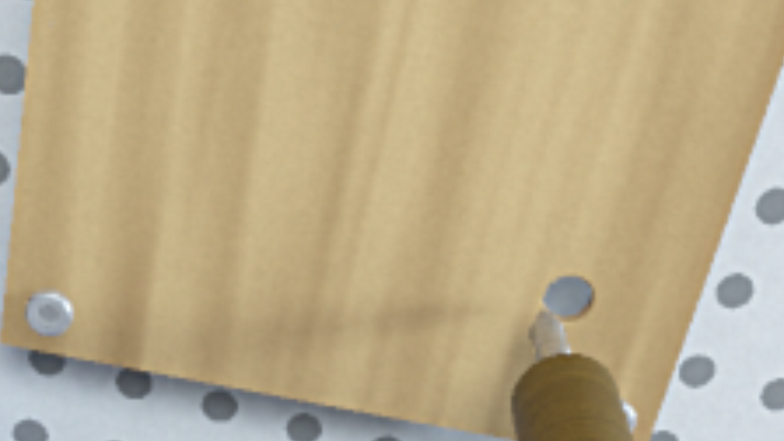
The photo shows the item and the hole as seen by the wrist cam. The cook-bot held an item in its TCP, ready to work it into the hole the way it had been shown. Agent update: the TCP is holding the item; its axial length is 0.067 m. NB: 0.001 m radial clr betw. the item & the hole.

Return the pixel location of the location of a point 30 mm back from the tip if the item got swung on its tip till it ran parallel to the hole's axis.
[572, 433]
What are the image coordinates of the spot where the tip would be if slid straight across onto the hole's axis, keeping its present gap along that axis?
[570, 308]
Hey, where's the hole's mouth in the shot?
[568, 299]
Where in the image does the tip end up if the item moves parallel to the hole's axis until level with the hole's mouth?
[539, 302]
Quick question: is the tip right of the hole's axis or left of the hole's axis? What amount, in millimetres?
Left, 3.2 mm
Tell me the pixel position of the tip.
[541, 311]
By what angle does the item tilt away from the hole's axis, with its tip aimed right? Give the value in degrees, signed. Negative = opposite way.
0
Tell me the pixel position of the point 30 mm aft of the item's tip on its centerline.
[572, 433]
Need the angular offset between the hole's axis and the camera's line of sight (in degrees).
24°
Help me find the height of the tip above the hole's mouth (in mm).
2.4 mm
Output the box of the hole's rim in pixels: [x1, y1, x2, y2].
[543, 276, 592, 322]
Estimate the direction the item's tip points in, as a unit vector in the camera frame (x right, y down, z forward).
[0.01, -0.54, 0.84]
